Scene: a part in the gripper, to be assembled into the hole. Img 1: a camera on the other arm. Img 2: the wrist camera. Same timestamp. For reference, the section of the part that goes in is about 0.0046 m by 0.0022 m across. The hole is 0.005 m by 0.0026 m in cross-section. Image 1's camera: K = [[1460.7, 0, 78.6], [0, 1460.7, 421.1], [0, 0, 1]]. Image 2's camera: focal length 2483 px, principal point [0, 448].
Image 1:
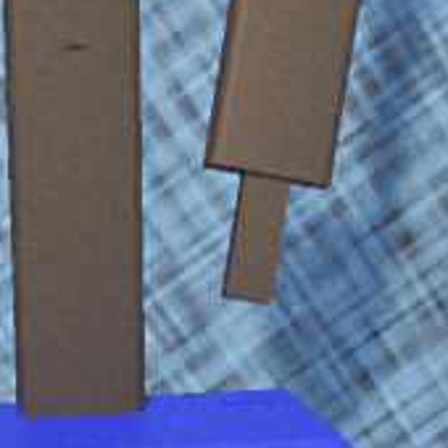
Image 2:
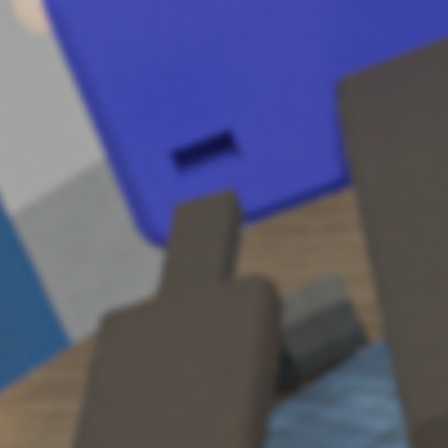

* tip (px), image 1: [245, 300]
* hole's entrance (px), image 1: [245, 402]
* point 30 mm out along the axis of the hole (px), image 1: [246, 95]
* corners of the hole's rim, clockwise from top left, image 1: [218, 400], [266, 398], [273, 404], [224, 406]
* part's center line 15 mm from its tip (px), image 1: [270, 149]
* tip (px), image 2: [209, 205]
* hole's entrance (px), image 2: [205, 155]
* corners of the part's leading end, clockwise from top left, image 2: [173, 201], [234, 185], [246, 209], [185, 225]
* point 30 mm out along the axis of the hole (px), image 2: [217, 321]
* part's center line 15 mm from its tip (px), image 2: [186, 340]
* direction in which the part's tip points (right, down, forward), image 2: [0.16, -0.66, 0.73]
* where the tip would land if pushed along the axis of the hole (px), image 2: [206, 154]
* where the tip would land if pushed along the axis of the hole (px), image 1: [245, 402]
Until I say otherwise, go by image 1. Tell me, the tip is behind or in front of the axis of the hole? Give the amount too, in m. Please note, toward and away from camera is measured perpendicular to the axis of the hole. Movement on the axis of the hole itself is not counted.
0.0000 m
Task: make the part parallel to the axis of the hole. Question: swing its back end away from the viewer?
no
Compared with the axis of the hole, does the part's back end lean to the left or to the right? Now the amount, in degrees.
9° right
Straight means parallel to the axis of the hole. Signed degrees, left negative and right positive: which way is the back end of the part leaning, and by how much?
+9°
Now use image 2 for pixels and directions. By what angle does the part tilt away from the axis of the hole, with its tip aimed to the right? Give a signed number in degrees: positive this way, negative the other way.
8
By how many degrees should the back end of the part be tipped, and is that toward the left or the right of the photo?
8°, toward the right.
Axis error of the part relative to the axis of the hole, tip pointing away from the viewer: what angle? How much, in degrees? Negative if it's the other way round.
-14
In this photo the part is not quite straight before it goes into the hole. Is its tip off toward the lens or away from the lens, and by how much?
Toward the lens, 14°
